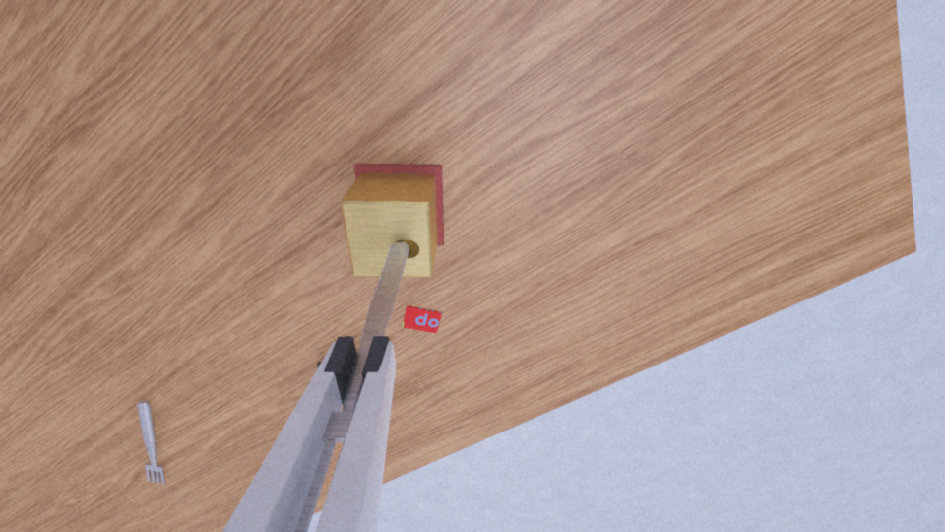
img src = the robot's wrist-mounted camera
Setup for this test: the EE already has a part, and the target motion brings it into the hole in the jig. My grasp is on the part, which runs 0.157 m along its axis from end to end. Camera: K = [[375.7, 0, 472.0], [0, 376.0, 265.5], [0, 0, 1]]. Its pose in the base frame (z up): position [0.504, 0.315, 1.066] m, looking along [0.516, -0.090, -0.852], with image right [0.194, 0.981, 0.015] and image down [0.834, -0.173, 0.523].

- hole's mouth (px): (406, 249)
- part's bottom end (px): (400, 245)
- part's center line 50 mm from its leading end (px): (385, 293)
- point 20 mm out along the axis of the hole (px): (401, 266)
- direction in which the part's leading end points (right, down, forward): [-0.01, -0.52, 0.85]
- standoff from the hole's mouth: 1.9 mm
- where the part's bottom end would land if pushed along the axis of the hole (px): (401, 243)
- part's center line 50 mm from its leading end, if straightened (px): (385, 293)

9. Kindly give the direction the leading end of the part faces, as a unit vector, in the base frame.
[0.00, 0.00, -1.00]

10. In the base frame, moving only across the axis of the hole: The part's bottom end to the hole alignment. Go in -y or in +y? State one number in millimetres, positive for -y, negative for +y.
-1.8

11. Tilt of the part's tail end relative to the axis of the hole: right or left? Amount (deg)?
0 deg

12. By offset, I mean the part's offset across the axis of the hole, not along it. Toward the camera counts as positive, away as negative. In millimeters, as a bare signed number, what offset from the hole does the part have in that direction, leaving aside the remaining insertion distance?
2.8

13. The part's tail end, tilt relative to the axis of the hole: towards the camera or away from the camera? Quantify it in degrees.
0 deg

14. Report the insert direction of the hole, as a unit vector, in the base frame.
[0.00, 0.00, -1.00]

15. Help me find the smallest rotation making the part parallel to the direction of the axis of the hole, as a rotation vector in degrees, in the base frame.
[0, 0, 0]

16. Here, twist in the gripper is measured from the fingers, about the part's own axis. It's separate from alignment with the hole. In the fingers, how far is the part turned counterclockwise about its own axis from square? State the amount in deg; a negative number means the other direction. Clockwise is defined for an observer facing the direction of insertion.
0
